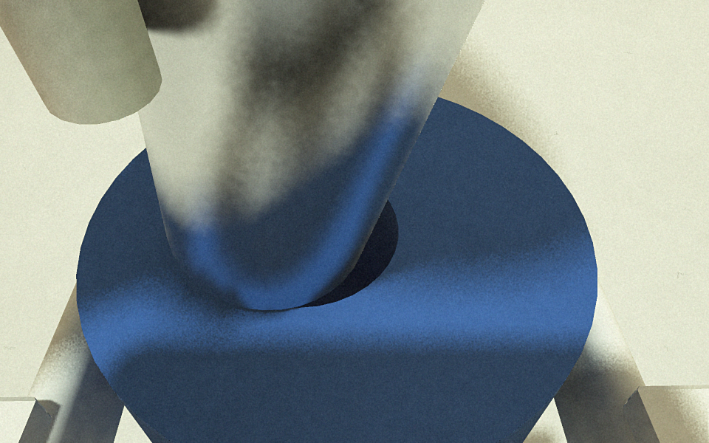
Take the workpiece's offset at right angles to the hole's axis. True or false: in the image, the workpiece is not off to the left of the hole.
False

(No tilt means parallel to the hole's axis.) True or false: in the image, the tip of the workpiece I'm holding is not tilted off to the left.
False

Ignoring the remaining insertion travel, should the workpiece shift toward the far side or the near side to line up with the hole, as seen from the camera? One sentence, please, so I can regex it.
It should shift toward the far side.

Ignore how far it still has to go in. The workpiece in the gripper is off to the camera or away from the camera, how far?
To the camera, 1.2 mm.

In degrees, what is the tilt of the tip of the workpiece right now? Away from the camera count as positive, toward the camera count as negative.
+15°

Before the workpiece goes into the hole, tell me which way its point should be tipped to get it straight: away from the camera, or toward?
Toward

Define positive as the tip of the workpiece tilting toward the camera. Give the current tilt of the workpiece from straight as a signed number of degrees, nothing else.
-15
